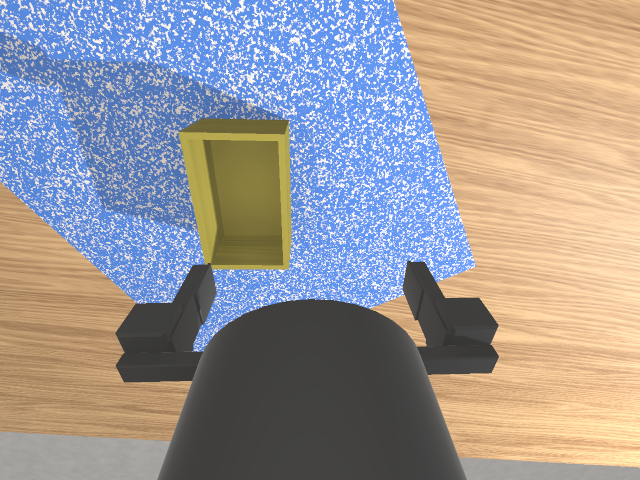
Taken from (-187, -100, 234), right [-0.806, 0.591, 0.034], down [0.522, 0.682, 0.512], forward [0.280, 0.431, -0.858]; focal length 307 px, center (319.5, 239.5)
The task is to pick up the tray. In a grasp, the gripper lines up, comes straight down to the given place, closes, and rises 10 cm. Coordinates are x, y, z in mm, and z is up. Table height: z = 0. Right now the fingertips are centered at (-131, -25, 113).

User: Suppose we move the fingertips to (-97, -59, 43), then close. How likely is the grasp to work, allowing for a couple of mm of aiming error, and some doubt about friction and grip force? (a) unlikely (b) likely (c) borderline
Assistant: b

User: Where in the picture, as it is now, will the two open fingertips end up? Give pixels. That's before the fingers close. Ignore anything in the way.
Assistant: (168, 207) and (308, 206)

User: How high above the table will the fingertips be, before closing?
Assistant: 43 mm
